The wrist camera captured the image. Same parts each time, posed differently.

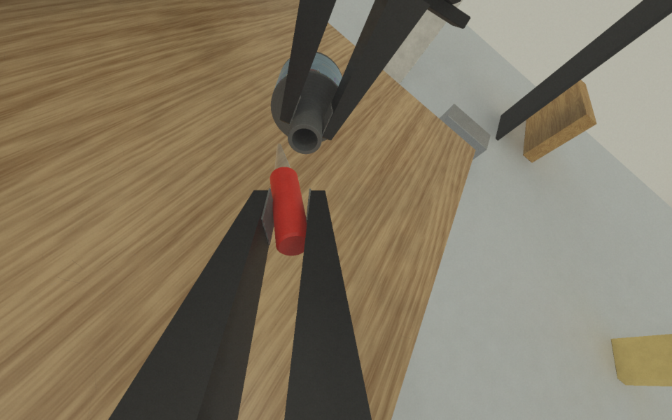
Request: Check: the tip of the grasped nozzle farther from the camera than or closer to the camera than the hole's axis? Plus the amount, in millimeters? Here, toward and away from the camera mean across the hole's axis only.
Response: 7.2 mm farther

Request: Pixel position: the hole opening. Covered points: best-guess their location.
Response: (304, 140)

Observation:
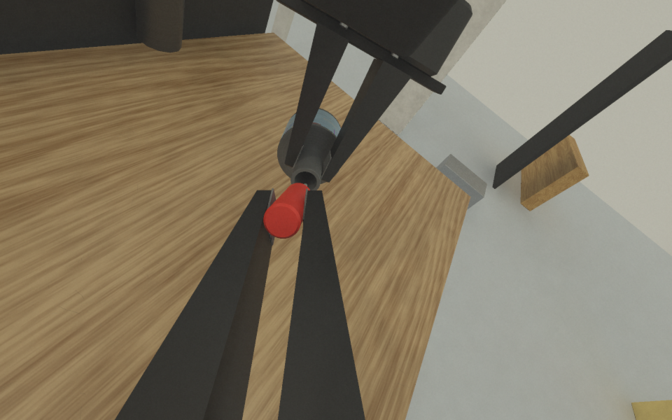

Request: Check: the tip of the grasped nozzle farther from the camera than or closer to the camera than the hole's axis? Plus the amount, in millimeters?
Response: 1.6 mm closer

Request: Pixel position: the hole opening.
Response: (305, 181)

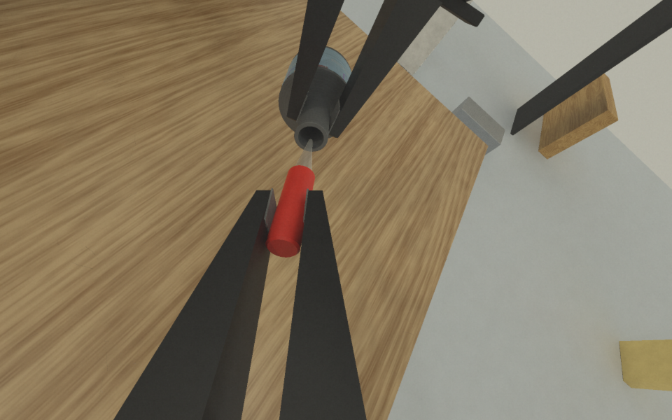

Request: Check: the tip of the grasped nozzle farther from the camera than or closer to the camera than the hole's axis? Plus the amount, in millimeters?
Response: 1.8 mm farther

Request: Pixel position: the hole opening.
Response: (310, 137)

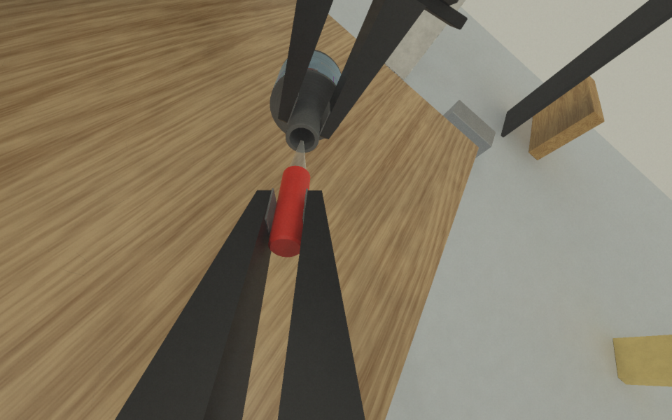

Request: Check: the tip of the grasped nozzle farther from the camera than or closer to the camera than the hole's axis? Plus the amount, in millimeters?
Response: 0.7 mm farther

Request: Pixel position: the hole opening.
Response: (302, 139)

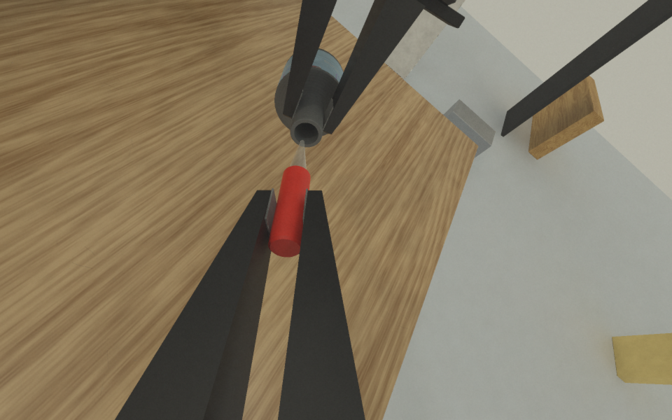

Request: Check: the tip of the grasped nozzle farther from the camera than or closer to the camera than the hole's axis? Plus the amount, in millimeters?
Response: 0.5 mm closer

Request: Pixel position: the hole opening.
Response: (306, 133)

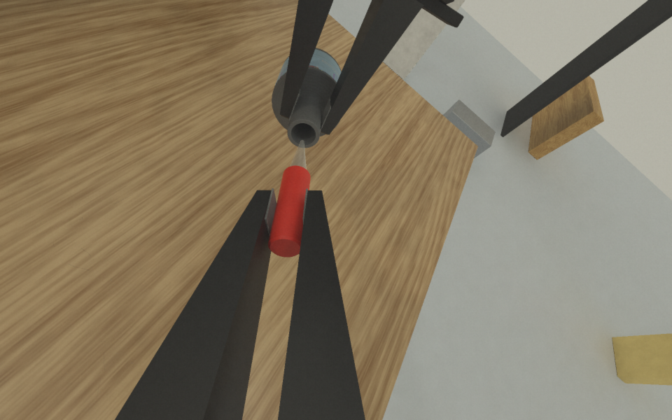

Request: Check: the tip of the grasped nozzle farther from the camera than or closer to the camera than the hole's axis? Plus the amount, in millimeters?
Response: 0.0 mm

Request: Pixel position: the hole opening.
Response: (303, 134)
